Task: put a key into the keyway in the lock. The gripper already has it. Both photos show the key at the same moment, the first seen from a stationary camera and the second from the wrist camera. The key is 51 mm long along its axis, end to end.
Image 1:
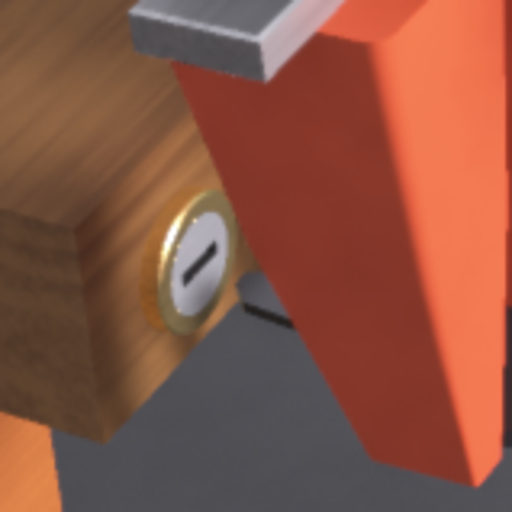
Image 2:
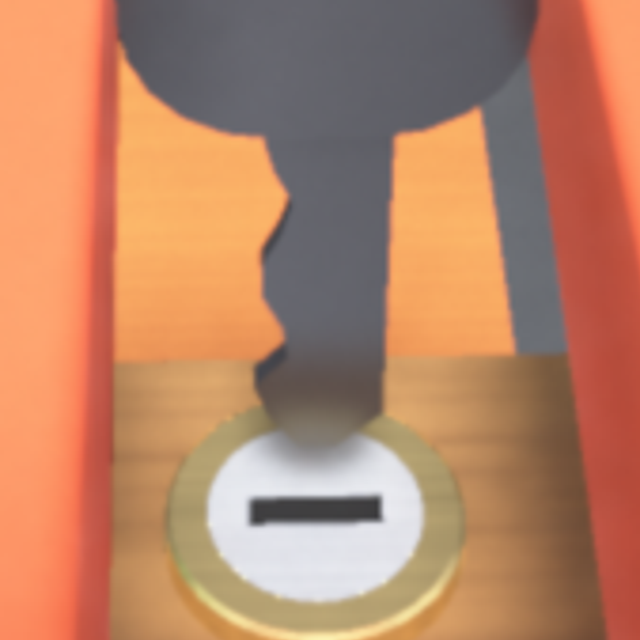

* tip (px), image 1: x=240, y=282
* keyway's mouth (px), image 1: x=199, y=263
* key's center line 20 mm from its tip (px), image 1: x=369, y=328
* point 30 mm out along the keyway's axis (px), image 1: x=392, y=320
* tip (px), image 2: x=316, y=436
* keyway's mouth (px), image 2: x=315, y=510
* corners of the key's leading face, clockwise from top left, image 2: x=296, y=426, x=335, y=425, x=336, y=445, x=297, y=446
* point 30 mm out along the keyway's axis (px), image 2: x=322, y=197
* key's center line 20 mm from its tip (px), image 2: x=321, y=210
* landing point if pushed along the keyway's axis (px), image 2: x=315, y=496
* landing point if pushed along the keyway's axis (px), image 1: x=200, y=270
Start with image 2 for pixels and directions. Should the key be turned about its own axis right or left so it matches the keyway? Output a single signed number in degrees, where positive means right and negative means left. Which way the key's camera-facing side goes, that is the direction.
0
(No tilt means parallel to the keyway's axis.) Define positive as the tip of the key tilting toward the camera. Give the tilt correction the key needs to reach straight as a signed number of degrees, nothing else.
-4
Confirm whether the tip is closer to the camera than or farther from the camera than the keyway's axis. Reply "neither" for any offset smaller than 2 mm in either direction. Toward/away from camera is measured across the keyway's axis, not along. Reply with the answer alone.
neither
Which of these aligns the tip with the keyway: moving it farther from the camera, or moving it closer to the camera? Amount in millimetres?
1 mm closer
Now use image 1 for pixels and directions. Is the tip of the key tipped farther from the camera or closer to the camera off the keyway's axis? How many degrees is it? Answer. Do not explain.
2° closer
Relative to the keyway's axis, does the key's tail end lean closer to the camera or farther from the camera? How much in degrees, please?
2° farther
